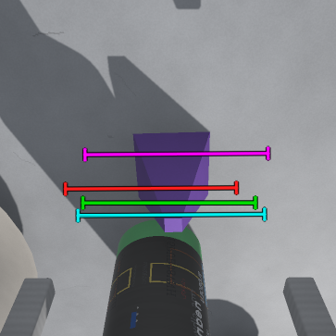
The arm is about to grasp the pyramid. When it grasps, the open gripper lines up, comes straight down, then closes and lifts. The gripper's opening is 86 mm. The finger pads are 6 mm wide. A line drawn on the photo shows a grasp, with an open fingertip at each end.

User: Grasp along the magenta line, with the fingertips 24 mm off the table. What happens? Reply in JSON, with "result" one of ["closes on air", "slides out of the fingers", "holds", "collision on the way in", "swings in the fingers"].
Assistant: {"result": "closes on air"}
